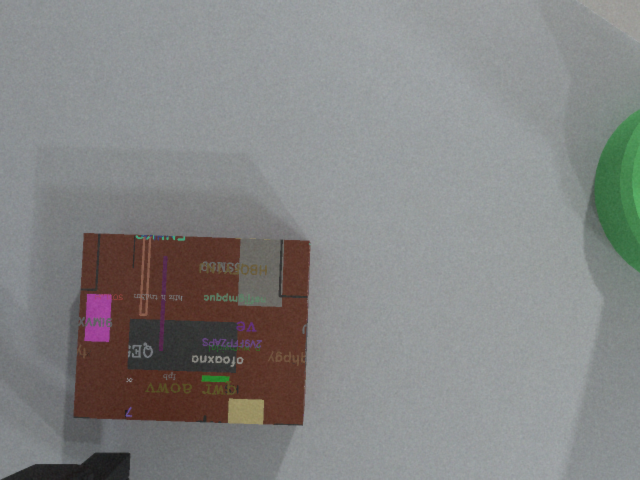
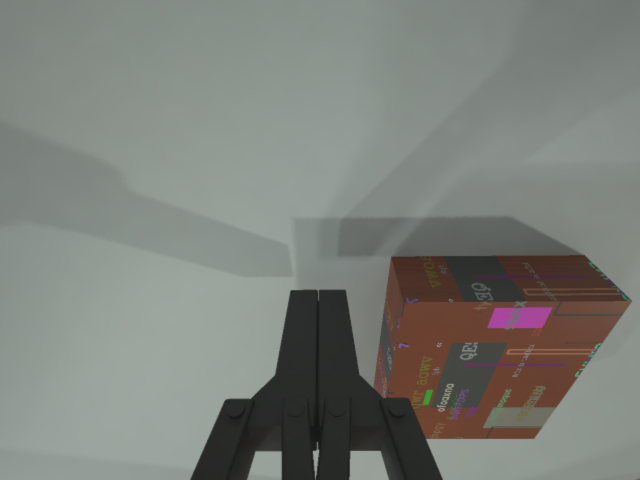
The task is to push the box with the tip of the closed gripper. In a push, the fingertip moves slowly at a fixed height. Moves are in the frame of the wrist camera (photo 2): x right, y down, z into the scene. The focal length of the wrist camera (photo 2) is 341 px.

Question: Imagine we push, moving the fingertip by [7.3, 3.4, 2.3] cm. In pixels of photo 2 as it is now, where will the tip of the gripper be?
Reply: [485, 371]

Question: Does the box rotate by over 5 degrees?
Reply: No.

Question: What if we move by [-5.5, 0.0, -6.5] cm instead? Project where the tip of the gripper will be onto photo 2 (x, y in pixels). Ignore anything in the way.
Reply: [10, 371]

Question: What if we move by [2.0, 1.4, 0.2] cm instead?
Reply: [371, 340]
